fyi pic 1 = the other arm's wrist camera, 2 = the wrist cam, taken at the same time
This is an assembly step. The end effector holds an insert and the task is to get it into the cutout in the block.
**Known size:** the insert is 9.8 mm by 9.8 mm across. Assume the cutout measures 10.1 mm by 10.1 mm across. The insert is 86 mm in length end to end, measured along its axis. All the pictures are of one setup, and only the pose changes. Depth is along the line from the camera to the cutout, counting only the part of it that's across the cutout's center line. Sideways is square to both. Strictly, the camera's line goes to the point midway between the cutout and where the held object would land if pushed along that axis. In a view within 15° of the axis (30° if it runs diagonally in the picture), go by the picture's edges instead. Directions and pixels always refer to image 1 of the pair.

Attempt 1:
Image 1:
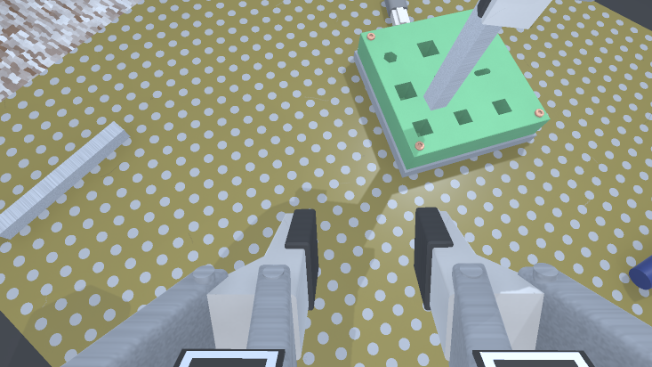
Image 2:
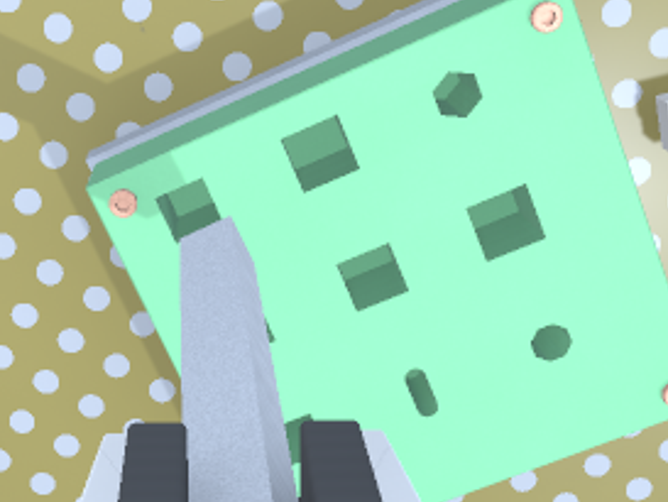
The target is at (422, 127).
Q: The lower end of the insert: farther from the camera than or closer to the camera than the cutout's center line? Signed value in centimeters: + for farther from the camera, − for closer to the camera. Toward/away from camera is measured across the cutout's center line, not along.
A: +0.5

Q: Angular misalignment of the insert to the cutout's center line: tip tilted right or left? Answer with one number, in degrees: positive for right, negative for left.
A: -3
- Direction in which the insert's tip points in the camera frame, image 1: [-0.11, 0.43, 0.89]

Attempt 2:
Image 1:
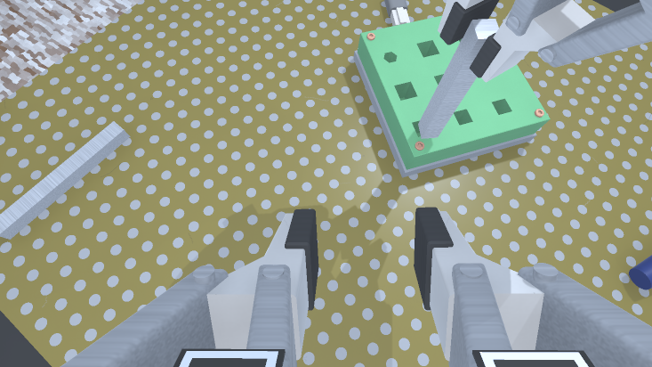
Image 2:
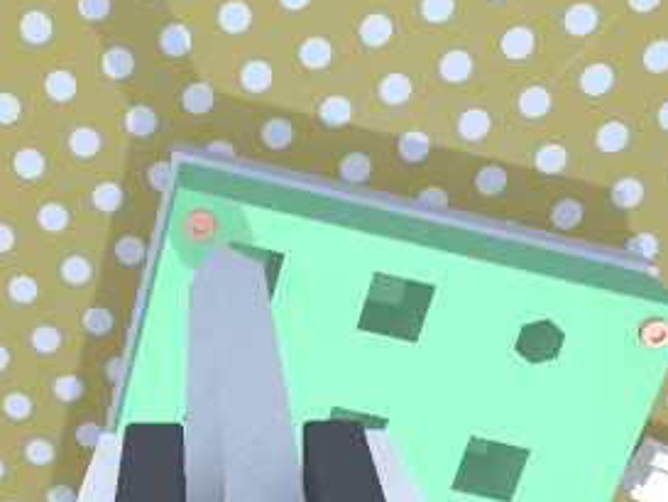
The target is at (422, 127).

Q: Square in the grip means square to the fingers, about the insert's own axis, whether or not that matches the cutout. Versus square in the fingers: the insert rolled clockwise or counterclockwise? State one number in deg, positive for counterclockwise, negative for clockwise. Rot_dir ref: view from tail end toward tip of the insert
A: -27

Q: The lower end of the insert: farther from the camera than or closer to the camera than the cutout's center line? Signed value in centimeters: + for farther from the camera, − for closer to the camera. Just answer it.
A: -0.3

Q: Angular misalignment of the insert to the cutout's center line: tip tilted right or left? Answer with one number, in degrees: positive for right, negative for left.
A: 0
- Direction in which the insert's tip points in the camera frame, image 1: [-0.05, 0.42, 0.91]

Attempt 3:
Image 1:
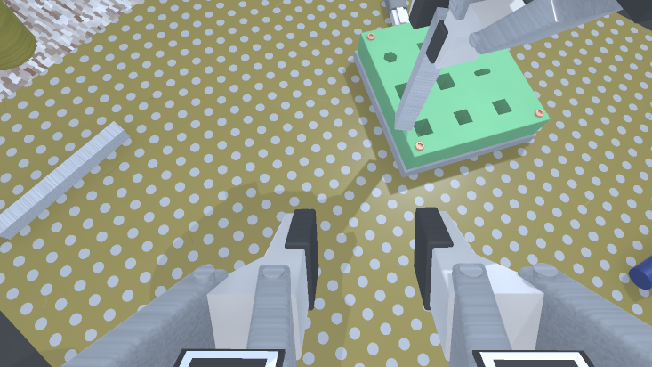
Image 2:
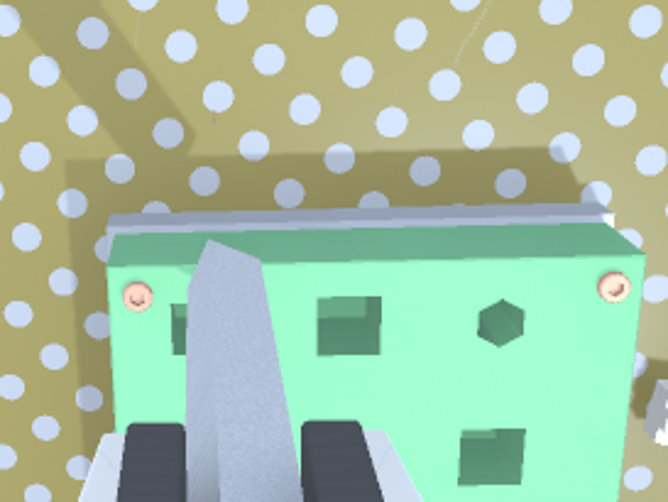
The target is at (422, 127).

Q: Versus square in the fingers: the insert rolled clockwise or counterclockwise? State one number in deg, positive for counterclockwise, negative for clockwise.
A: -24

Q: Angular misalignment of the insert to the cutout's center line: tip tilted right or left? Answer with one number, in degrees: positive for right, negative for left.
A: 0
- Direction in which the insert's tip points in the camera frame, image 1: [-0.05, 0.43, 0.90]
